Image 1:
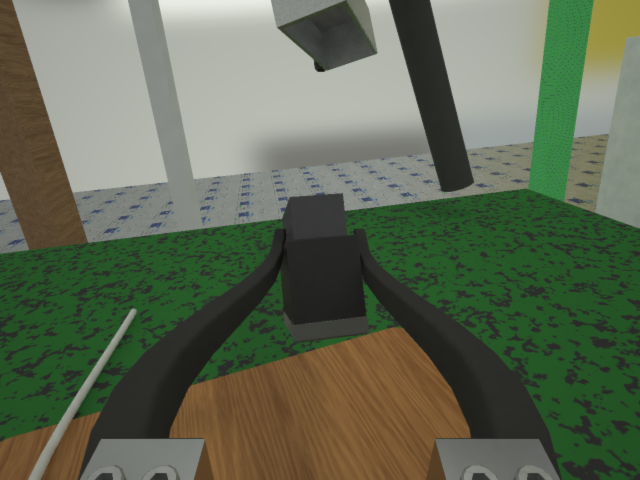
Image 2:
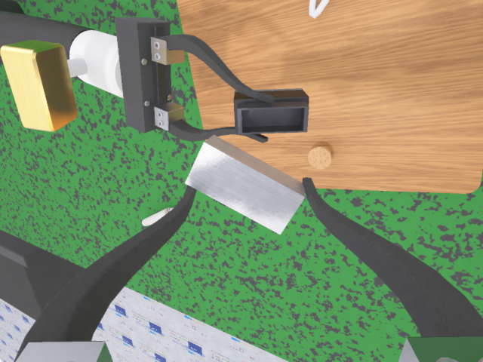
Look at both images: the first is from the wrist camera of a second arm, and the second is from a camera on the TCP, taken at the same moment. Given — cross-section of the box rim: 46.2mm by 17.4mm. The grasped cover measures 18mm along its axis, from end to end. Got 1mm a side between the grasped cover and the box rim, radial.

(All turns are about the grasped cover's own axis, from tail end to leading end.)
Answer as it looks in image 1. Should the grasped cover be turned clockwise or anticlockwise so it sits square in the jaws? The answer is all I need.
clockwise
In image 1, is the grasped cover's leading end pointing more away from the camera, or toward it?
toward
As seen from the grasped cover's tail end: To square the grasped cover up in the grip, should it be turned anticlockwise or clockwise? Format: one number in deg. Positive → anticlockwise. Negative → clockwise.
+29
